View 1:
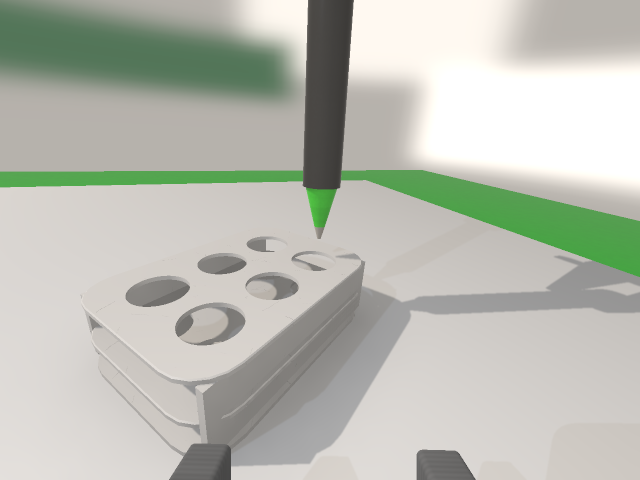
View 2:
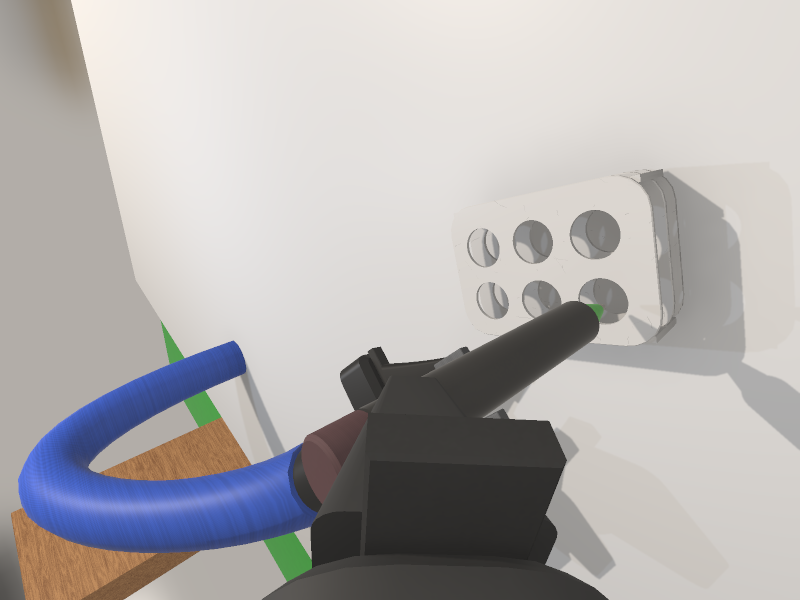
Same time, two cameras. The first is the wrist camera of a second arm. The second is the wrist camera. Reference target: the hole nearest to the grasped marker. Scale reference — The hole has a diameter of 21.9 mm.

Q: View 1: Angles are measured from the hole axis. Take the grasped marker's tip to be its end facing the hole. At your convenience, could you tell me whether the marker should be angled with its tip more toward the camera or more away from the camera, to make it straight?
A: Away

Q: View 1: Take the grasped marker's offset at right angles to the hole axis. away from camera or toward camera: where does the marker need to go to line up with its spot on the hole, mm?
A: toward camera, 4.5 mm

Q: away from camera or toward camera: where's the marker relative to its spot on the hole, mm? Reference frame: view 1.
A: away from camera, 4.5 mm

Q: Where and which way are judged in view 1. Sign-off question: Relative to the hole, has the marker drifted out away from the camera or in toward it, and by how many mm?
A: Out away from the camera, 4.5 mm

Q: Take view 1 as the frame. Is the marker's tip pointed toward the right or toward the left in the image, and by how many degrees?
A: Toward the right, 1.5°

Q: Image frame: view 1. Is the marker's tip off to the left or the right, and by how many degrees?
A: The right, 1.5°

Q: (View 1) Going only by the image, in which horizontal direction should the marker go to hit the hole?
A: Leftward

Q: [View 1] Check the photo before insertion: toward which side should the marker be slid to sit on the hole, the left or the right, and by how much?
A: The left, 1.7 mm

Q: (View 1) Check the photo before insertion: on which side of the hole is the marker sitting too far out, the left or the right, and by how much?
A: The right, 1.7 mm
